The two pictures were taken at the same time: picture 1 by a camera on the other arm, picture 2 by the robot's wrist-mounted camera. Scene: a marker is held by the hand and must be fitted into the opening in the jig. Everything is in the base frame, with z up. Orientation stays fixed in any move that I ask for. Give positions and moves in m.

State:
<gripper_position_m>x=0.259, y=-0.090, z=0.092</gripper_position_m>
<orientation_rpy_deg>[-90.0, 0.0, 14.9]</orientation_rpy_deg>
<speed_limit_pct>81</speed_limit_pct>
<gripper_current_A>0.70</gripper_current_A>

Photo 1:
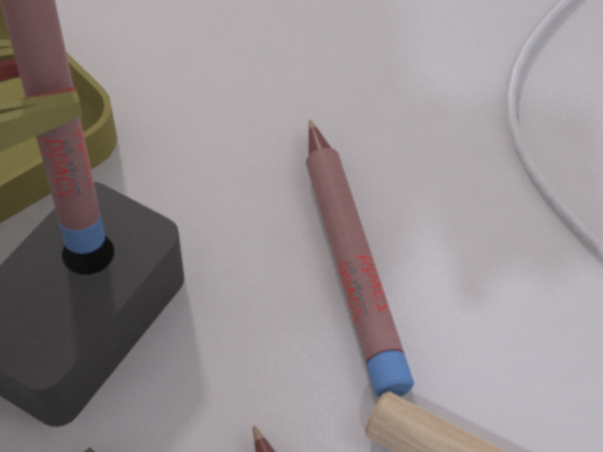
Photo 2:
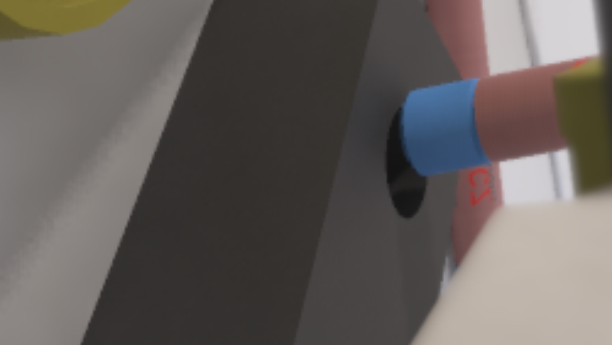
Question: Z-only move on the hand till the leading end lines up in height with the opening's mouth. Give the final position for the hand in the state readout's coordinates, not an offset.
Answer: x=0.259, y=-0.090, z=0.090
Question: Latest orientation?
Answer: [-90.0, 0.0, 14.9]
